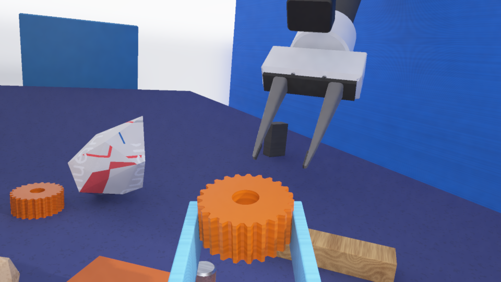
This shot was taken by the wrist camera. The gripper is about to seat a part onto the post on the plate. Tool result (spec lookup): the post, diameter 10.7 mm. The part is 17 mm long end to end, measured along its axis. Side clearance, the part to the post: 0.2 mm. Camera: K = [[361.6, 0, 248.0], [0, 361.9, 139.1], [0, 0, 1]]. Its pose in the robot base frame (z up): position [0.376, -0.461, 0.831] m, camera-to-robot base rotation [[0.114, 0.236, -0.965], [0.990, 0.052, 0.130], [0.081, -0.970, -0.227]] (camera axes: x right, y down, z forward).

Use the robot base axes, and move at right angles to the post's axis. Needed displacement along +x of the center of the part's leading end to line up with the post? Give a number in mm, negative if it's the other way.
-0.4
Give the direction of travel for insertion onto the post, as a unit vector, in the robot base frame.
[0.00, 0.00, -1.00]
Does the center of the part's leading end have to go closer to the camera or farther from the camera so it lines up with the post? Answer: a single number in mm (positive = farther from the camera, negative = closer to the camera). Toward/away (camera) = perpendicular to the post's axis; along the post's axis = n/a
-1.0
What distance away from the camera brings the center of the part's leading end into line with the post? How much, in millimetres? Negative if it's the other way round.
-1.0
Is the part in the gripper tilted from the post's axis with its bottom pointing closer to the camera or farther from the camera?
farther
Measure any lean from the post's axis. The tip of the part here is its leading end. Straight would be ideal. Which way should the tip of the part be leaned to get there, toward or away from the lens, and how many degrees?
Toward the lens, 10°
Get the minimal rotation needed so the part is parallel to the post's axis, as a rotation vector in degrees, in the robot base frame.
[-6, -9, 0]
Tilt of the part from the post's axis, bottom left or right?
right
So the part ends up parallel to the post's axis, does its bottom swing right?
no
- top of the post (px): (203, 266)
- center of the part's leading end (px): (245, 231)
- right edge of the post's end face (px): (214, 267)
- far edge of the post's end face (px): (204, 261)
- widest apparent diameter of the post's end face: 21 px
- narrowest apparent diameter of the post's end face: 12 px
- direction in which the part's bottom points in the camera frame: [0.00, 0.92, 0.39]
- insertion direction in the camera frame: [-0.08, 0.97, 0.23]
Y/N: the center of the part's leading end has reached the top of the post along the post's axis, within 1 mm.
no
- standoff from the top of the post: 17.1 mm
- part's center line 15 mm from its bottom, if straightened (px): (248, 197)
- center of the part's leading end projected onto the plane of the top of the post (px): (242, 267)
